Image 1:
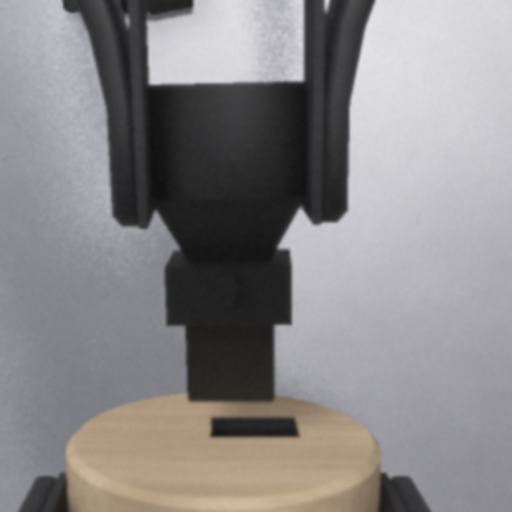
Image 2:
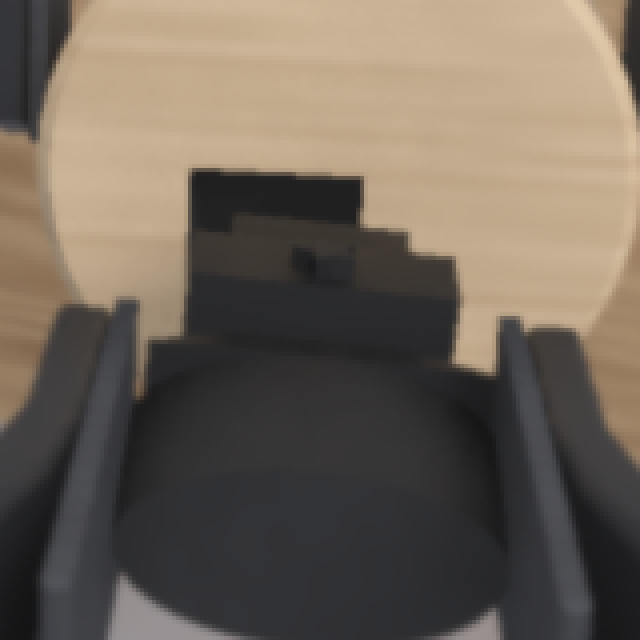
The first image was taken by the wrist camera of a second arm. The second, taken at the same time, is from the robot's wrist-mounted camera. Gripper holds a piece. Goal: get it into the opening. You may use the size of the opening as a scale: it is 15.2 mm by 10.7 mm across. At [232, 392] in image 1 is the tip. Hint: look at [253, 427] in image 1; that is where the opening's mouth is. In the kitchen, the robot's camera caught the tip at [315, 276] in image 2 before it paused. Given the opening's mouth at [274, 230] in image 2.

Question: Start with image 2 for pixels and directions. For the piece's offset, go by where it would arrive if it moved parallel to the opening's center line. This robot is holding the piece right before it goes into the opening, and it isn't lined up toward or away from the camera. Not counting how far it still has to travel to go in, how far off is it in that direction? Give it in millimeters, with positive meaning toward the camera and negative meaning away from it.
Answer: -1.6 mm
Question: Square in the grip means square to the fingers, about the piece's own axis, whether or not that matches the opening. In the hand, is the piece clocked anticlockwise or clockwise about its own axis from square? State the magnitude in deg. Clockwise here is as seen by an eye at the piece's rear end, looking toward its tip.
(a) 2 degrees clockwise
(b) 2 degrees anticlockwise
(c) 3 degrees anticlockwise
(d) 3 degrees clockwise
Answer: d
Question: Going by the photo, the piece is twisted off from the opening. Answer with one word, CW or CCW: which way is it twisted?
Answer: CW
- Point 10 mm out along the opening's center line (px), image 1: [254, 371]
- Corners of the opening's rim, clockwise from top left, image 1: [210, 416], [294, 416], [300, 437], [210, 437]
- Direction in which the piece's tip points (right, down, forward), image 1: [0.02, 0.95, 0.30]
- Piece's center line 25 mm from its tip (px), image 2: [313, 392]
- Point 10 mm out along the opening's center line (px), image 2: [268, 272]
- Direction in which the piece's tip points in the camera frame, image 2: [0.00, -0.22, 0.98]
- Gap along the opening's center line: 5.7 mm
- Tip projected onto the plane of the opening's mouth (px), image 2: [316, 252]
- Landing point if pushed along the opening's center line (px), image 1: [231, 423]
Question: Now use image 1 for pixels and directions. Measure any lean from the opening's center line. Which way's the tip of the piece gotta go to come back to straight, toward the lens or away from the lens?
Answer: Toward
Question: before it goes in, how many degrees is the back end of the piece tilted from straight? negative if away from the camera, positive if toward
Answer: +2°
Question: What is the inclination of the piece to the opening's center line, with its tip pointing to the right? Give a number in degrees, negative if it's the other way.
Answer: +1
